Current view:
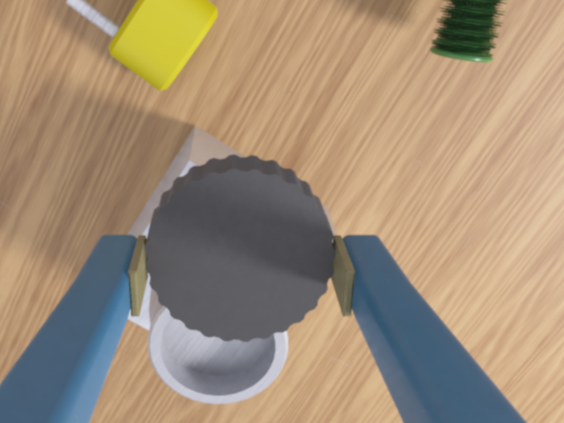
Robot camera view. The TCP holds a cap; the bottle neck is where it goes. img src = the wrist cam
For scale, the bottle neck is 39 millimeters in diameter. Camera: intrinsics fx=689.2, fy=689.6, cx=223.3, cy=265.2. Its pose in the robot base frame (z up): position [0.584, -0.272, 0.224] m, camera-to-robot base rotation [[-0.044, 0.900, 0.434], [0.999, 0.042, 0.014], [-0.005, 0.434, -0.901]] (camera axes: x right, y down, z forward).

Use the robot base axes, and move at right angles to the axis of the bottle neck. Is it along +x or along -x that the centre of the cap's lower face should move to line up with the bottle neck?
+x
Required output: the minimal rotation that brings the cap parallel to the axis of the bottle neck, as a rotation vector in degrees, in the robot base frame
[0, 0, 0]
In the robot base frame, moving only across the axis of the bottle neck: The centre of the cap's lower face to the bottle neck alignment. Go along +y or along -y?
-y
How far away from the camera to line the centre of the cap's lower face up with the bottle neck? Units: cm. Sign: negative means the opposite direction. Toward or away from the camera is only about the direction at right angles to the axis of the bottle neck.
3.27
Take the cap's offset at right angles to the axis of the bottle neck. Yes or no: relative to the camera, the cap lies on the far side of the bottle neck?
No
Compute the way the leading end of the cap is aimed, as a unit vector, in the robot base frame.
[0.00, -0.01, -1.00]
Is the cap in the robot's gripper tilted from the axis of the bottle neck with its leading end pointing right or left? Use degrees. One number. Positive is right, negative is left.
0
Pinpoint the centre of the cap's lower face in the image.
(239, 241)
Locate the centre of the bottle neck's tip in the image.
(217, 348)
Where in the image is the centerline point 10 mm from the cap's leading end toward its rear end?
(239, 258)
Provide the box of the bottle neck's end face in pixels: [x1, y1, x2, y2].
[150, 288, 285, 403]
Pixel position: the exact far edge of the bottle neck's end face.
(218, 403)
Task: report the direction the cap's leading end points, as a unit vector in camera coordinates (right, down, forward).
[0.00, -0.43, 0.90]
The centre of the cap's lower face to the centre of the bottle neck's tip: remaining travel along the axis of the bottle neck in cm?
0.16 cm
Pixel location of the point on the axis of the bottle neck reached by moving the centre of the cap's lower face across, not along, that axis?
(217, 351)
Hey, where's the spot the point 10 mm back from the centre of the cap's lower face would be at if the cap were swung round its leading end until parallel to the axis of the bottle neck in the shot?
(239, 258)
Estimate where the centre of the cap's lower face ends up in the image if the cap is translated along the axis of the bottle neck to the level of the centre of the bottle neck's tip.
(238, 239)
